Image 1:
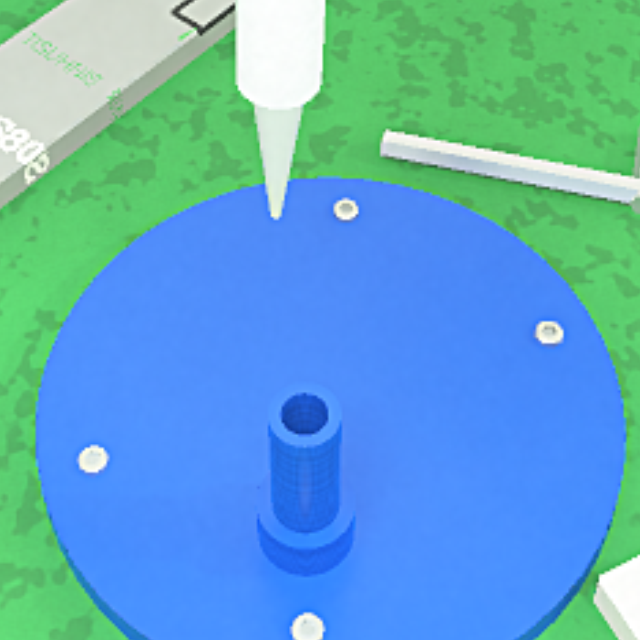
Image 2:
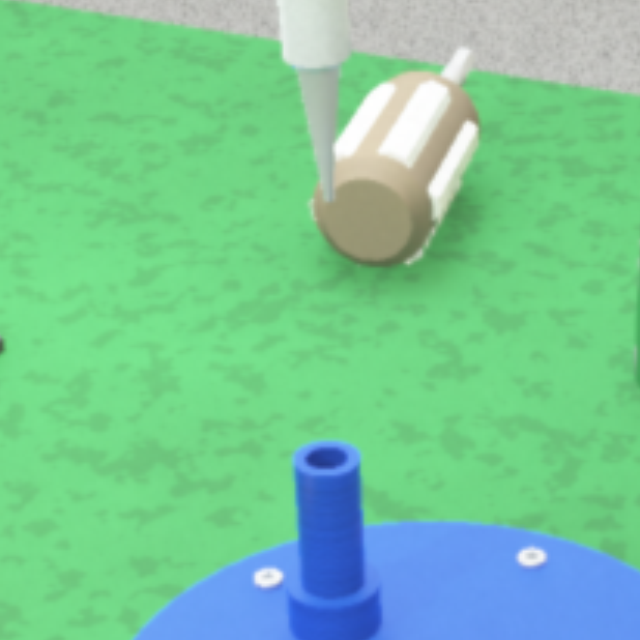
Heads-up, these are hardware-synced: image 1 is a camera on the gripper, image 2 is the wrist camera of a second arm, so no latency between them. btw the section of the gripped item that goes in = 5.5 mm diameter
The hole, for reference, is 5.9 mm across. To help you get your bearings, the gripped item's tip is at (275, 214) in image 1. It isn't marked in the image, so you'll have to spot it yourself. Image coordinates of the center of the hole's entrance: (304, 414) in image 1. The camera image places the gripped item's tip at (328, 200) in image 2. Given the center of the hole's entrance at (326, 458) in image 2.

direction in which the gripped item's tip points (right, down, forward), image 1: [-0.02, 0.76, 0.65]
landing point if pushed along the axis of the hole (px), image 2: (341, 449)
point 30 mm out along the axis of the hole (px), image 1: (302, 255)
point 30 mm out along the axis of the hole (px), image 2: (316, 257)
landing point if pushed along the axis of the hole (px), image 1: (281, 415)
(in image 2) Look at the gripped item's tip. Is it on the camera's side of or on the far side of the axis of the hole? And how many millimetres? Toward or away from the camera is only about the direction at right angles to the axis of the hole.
1.9 mm to the far side
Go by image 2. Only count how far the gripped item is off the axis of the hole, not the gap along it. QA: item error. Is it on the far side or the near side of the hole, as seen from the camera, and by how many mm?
Far side, 1.9 mm
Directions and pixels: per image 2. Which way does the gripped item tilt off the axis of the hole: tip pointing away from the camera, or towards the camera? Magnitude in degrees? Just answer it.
1.3 degrees away
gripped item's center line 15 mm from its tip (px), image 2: (320, 91)
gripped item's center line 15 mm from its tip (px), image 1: (278, 113)
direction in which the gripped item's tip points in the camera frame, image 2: [0.01, 0.85, 0.53]
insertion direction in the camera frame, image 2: [-0.01, 0.86, 0.50]
